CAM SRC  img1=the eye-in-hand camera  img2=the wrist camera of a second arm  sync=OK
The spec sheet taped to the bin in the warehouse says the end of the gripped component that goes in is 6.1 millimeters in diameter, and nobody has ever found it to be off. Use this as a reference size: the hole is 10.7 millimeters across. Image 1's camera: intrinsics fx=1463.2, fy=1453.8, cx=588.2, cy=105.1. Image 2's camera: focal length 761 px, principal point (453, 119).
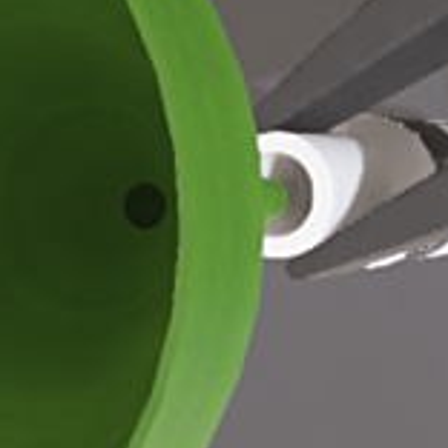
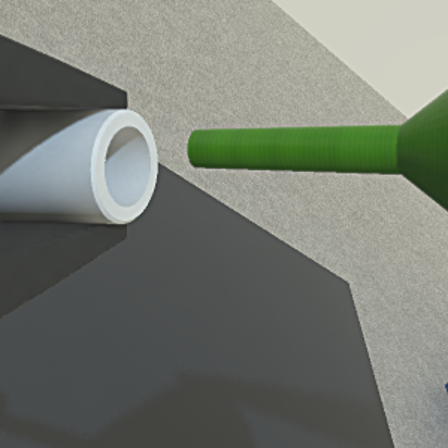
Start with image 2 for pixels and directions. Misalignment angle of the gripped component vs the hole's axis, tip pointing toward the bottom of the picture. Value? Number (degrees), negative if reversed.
0
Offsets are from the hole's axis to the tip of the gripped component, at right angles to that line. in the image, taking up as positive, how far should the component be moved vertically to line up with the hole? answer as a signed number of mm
-2 mm
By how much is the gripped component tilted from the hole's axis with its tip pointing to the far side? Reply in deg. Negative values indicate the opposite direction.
0
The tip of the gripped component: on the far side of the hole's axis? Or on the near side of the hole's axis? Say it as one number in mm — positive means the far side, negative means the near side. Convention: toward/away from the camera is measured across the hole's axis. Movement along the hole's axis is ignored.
-4
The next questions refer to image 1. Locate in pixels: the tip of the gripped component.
(267, 199)
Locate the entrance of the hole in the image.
(273, 194)
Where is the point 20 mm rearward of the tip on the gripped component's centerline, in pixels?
(178, 204)
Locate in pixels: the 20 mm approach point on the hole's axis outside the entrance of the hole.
(192, 198)
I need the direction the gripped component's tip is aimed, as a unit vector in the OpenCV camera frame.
[0.23, 0.04, 0.97]
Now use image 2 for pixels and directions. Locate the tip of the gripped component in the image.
(197, 148)
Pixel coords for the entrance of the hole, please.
(128, 166)
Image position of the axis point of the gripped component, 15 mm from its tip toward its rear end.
(312, 149)
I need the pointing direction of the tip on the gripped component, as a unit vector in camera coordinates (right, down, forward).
[-0.99, 0.00, 0.15]
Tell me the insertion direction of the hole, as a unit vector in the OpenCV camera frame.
[-0.99, 0.00, 0.15]
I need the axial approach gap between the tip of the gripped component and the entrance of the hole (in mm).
12
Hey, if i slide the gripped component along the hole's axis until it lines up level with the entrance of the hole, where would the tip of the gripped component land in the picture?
(110, 148)
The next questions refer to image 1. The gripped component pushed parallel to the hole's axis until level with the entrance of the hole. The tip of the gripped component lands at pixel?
(310, 196)
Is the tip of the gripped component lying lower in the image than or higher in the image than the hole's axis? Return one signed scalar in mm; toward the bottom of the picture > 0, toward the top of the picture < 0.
0
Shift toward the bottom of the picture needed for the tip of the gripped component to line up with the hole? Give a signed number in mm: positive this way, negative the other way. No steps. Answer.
0
